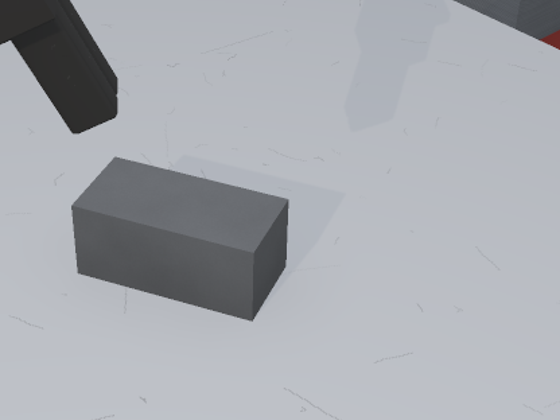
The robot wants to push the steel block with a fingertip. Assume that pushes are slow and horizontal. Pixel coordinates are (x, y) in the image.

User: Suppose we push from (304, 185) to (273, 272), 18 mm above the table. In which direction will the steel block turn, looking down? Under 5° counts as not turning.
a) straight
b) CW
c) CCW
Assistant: b
